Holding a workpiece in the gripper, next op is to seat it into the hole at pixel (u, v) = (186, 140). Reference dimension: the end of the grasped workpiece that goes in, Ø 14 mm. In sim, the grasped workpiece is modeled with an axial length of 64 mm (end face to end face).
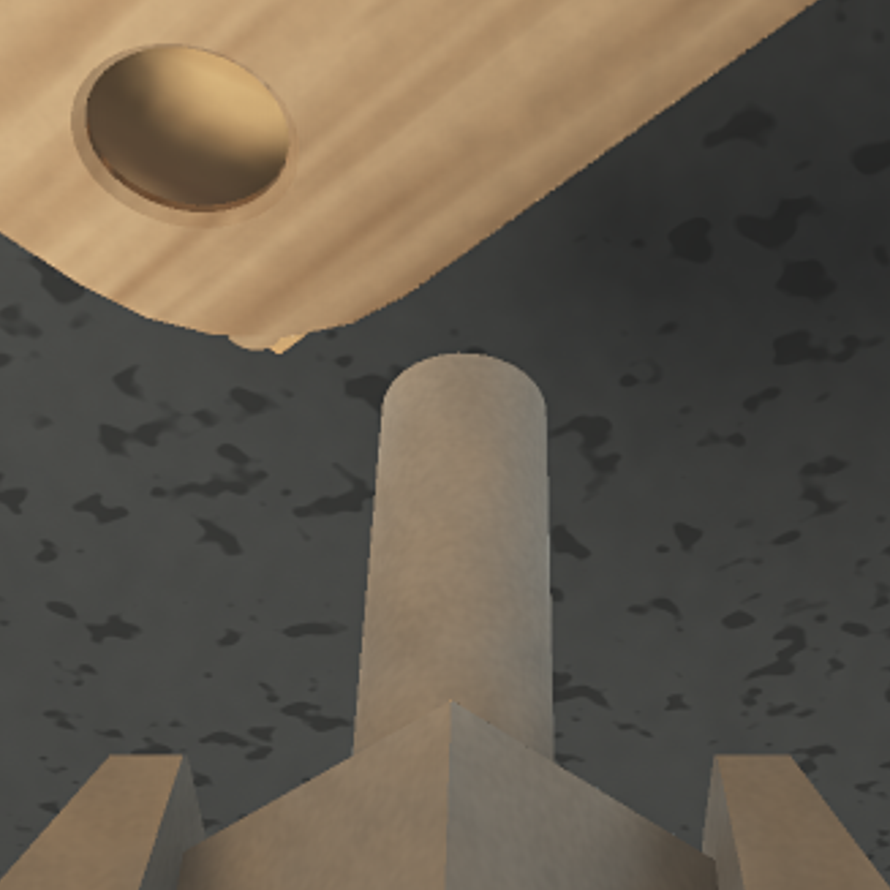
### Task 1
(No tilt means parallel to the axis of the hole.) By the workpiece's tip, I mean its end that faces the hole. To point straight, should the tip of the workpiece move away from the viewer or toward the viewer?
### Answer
toward

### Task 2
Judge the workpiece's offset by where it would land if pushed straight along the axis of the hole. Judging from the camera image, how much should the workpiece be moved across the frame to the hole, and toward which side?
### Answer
24.8 mm toward the left

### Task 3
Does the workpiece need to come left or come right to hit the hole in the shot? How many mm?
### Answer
Left, 24.8 mm

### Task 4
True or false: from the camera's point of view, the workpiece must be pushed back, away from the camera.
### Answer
False

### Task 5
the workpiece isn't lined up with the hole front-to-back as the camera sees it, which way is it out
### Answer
back, away from the camera

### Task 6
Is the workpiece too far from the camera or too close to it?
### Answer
Too far from the camera, by 18.7 mm.
